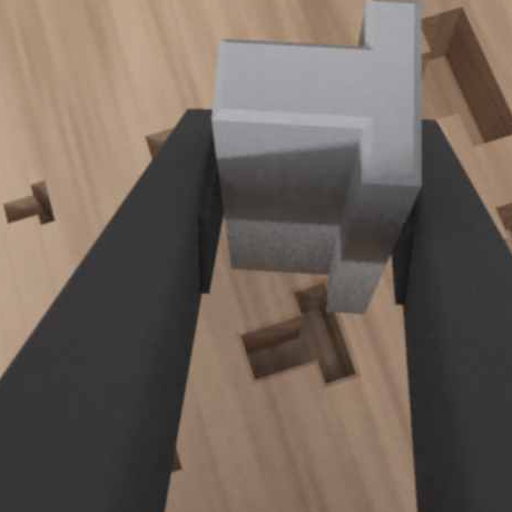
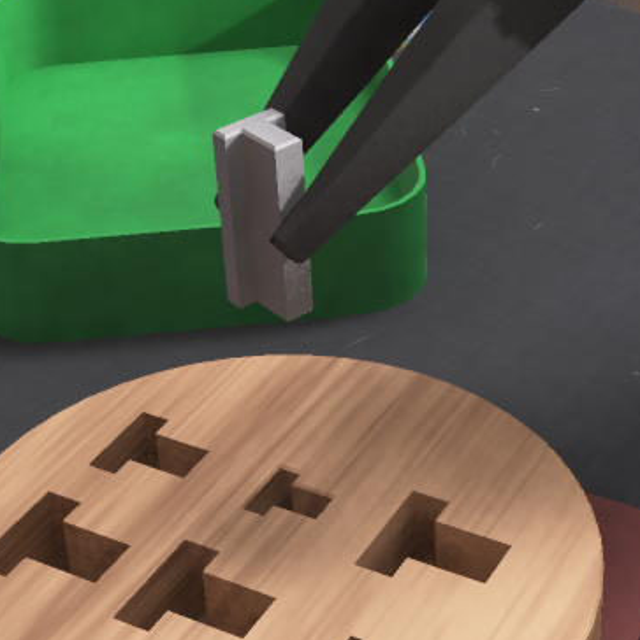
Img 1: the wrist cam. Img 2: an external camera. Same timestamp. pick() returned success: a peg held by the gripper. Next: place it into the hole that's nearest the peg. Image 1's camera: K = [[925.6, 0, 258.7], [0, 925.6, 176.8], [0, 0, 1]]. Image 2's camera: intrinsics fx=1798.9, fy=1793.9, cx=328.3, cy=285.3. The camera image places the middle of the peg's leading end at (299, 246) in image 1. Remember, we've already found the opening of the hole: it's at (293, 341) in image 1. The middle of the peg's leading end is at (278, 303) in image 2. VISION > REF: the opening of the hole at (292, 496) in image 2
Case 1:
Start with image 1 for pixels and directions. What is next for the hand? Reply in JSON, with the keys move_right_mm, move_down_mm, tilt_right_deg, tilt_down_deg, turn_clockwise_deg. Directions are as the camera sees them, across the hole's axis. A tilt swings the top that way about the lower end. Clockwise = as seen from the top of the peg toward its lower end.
{"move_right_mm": 0.2, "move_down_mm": 0.6, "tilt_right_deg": -1, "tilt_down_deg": 0, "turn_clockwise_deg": -22}
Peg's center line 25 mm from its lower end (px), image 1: (306, 188)
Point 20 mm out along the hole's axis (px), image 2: (289, 444)
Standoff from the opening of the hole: 70.8 mm
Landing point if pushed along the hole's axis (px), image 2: (291, 497)
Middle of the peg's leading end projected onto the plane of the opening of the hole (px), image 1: (292, 339)
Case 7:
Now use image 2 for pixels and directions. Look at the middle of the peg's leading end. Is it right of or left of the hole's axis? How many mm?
0.3 mm left
